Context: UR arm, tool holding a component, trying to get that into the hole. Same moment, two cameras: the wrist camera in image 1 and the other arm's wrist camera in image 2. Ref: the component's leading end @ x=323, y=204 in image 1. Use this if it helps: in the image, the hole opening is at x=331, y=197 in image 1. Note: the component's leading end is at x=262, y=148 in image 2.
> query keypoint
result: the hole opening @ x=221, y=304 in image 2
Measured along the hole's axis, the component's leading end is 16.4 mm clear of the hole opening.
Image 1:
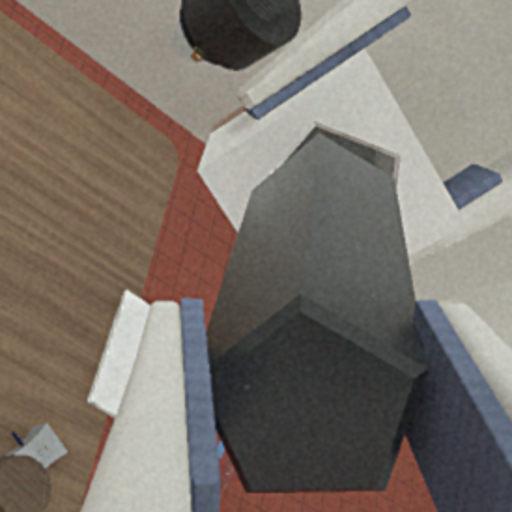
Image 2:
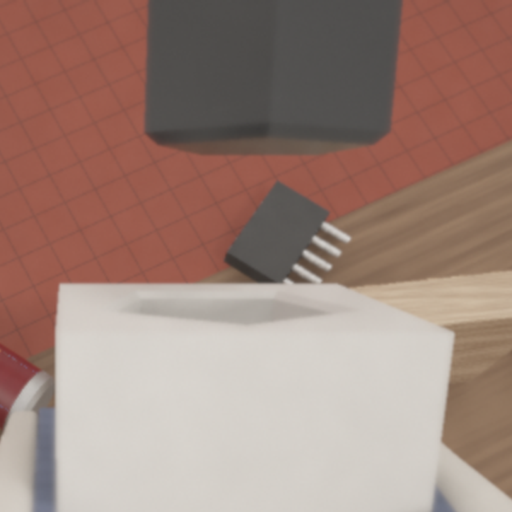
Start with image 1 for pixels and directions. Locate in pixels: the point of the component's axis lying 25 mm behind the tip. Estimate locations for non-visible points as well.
x=320, y=249

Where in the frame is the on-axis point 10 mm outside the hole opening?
x=333, y=210

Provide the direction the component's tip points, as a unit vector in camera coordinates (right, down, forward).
[0.16, -0.41, 0.90]

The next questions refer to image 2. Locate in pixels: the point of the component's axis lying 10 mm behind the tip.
x=268, y=46

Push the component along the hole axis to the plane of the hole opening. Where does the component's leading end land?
x=252, y=303

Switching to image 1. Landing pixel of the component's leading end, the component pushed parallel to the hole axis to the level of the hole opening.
x=320, y=182

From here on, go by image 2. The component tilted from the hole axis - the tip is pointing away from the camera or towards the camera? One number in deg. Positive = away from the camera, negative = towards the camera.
-3

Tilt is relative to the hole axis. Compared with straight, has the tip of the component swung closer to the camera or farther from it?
closer

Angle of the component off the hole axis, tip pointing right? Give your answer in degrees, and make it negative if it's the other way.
0

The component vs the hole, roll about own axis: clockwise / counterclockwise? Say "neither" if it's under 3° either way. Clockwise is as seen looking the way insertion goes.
Clockwise

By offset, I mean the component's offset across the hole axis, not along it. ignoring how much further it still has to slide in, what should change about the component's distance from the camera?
make it closer

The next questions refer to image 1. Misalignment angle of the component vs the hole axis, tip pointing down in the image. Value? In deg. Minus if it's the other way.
-1

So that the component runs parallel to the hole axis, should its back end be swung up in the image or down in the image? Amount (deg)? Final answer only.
1° up

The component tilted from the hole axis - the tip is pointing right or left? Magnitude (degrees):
3° right

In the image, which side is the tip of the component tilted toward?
Right
